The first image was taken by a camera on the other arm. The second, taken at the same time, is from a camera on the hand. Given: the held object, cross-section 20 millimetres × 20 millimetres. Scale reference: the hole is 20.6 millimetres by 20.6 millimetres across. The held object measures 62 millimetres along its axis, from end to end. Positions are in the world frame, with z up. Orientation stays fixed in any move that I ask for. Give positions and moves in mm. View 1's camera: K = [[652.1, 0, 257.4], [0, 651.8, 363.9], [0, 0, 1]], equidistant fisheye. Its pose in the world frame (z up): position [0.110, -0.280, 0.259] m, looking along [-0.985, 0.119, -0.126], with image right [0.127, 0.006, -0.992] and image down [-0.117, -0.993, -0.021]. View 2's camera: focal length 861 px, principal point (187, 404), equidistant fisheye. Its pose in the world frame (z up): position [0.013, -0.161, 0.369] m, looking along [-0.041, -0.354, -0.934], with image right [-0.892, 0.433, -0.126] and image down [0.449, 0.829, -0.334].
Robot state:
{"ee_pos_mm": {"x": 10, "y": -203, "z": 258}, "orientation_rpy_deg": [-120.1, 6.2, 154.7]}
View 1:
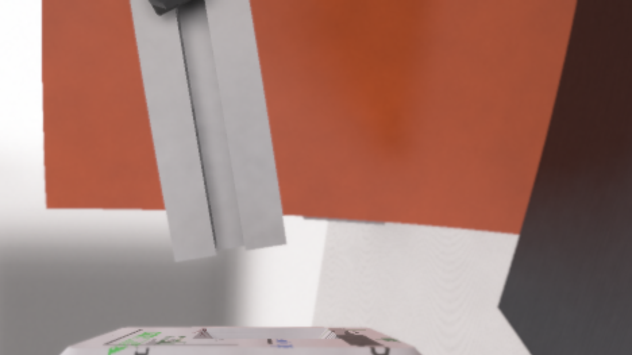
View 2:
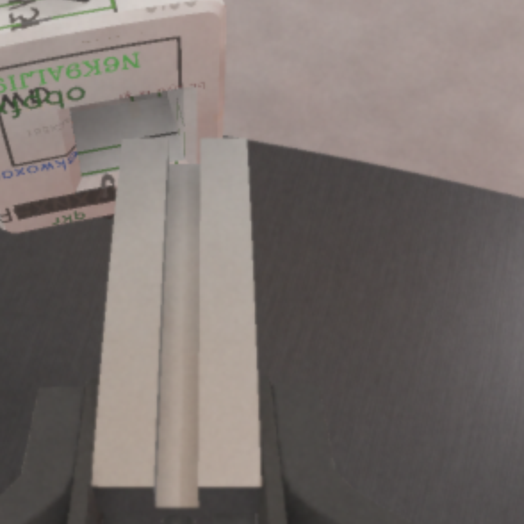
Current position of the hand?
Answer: {"x": 10, "y": -203, "z": 258}
